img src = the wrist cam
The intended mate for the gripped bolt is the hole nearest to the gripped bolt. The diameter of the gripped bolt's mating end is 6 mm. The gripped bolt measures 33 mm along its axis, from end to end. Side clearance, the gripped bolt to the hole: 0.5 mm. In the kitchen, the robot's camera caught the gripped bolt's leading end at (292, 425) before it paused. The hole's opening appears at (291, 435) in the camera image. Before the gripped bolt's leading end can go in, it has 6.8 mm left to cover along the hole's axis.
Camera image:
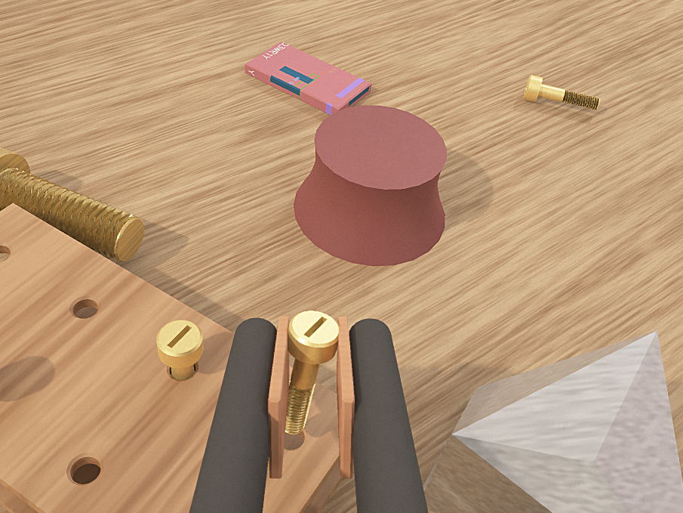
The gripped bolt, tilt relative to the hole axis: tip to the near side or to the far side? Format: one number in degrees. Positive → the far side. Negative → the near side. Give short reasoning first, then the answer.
If it were straight, the gripped bolt would be seen about 30° from end-on
It's seen about 41° from end-on
Its back end leans 41 - 30 = 11° to the far side, so its tip points to the near side
Answer: -11

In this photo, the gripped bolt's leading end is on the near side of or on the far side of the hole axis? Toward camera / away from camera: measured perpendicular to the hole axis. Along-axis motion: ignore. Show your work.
Tip at (292, 425), hole at (291, 435)
Gap along the axis ≈ 6.8 mm
Pushed straight in, it lands at (290, 439)
Its miss has a component of 3.5 px to the near side
Scale that way ≈ 3.63 px/mm
Offset = 3.5 / 3.63 = 1.0 mm
Answer: near side

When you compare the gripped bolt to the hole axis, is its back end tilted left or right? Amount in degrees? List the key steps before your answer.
Tip at (292, 425)
30 mm back along its center line: (313, 335)
If it were straight, that would be at (299, 352)
The difference has a component of 12.8 px right
At about 4.63 px/mm, that's 12.8 / 4.63 = 2.8 mm
Its back end leans asin(2.8 / 30) = 5° that way, so its tip points left
Answer: right, 5 degrees
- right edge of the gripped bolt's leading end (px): (304, 426)
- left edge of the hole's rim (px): (277, 434)
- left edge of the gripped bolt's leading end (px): (280, 423)
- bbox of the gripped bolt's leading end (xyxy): [280, 415, 304, 434]
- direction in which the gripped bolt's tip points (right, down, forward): [-0.19, 0.80, 0.57]
